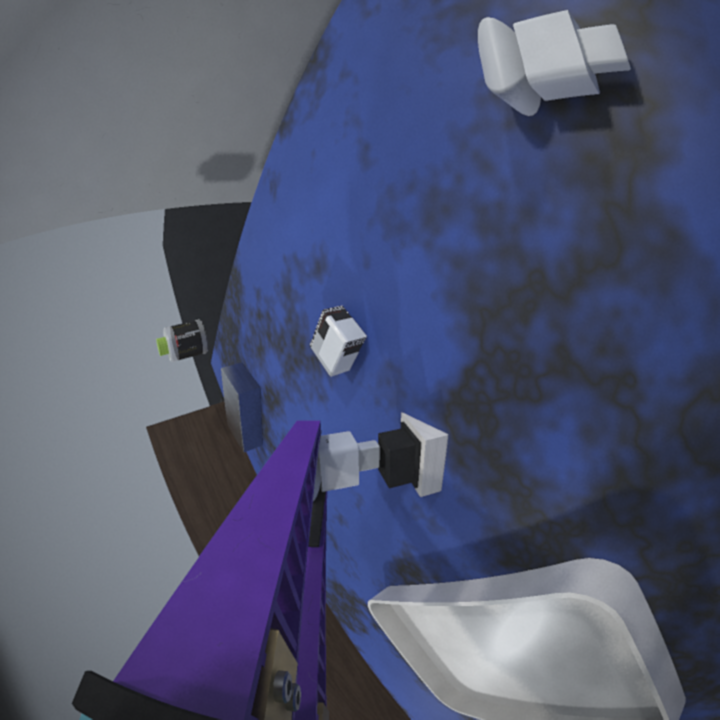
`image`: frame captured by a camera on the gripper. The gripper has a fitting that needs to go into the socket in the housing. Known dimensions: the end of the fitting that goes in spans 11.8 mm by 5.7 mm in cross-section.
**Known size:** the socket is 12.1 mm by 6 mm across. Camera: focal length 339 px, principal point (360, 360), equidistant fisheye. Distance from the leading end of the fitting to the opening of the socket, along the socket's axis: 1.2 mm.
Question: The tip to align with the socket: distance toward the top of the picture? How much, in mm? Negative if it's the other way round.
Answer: -3.6
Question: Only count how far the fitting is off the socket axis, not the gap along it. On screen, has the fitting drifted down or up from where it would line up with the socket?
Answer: Up
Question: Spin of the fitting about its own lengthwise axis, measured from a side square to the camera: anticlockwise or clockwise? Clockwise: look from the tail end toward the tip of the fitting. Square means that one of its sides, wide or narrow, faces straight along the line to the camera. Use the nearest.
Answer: Clockwise
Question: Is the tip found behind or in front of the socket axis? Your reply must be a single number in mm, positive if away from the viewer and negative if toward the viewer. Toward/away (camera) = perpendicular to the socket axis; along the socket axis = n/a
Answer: 2.2
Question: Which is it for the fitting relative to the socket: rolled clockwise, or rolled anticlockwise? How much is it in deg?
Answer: 2° anticlockwise
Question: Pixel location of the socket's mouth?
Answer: (383, 461)
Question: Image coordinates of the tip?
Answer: (377, 453)
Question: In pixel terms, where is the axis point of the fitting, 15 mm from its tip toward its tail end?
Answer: (342, 460)
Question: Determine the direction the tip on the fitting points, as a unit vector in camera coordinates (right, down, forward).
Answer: [0.95, -0.10, 0.28]
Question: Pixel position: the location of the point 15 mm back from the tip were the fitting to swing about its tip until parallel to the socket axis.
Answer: (342, 460)
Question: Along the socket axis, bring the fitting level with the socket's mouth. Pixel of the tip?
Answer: (379, 453)
